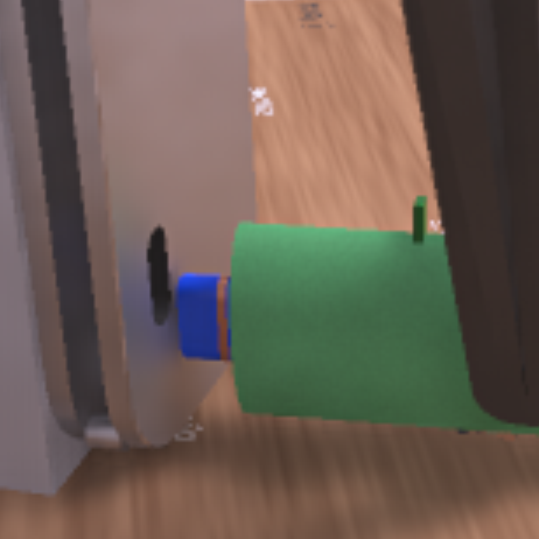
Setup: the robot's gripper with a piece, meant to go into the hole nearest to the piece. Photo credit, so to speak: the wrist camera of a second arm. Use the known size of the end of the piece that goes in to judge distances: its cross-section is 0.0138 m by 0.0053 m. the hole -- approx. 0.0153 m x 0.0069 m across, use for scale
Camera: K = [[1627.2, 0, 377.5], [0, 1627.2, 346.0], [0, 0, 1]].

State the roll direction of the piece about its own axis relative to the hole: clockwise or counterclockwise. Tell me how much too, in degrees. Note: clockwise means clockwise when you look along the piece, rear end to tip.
0°
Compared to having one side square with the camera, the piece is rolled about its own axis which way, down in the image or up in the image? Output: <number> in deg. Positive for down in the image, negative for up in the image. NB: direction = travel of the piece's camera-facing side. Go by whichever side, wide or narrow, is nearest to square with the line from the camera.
+28
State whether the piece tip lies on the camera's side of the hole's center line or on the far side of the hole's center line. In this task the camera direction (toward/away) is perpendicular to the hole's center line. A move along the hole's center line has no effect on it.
Far side
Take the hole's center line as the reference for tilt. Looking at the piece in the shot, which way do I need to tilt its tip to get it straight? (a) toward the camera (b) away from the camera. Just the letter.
b
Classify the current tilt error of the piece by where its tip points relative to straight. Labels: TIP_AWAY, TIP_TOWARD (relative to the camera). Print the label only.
TIP_TOWARD
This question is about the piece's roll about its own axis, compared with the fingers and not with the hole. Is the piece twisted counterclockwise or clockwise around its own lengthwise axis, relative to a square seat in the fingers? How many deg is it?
Clockwise, 23°
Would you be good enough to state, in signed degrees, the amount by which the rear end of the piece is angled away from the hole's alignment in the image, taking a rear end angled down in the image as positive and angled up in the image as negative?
-3°
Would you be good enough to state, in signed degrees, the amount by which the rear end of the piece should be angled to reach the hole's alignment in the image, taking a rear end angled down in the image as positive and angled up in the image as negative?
+3°
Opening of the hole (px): (159, 276)
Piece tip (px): (183, 316)
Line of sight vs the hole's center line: 68°
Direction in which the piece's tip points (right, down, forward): [-0.99, -0.07, 0.14]
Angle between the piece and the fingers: 94°
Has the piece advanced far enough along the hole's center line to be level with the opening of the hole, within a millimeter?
Yes
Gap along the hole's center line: 0 mm
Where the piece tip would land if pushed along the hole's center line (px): (180, 315)
